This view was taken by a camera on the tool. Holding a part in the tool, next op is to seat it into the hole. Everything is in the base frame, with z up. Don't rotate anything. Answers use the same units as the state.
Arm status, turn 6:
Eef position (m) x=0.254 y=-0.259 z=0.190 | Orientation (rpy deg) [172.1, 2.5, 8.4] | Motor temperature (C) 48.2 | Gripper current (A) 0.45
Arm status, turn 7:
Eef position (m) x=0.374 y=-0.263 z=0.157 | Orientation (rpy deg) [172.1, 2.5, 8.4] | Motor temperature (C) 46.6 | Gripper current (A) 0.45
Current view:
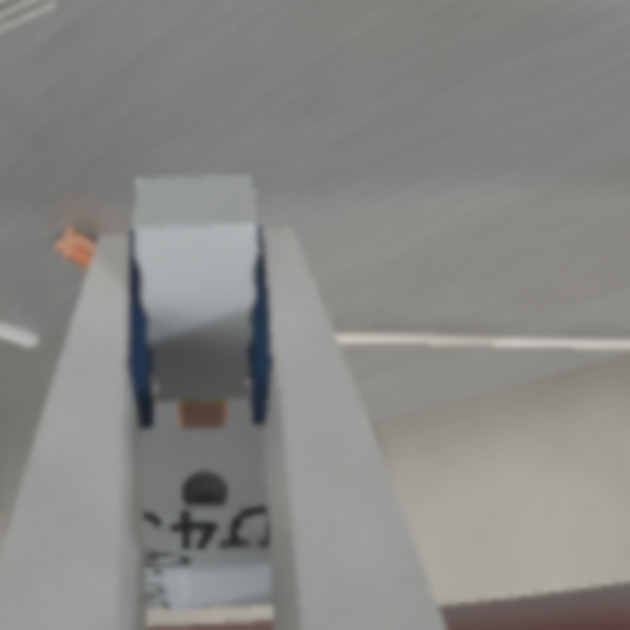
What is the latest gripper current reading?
0.45 A
